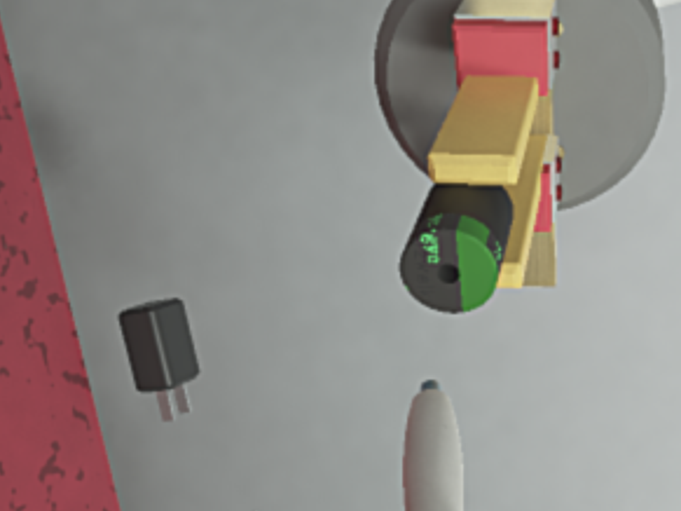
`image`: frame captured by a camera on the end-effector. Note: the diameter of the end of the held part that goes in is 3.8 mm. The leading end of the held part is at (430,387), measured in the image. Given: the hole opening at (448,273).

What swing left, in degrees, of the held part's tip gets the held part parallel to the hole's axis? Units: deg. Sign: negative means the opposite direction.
-12

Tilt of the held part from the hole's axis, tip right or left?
Left

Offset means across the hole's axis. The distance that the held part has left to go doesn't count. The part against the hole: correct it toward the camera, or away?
toward the camera

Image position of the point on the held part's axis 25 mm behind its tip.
(433,485)

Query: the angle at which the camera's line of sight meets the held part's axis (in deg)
39 degrees

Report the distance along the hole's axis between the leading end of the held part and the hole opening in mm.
5 mm

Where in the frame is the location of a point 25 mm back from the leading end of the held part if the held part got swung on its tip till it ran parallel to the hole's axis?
(400,486)

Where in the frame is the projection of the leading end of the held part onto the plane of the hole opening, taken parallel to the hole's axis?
(435,369)
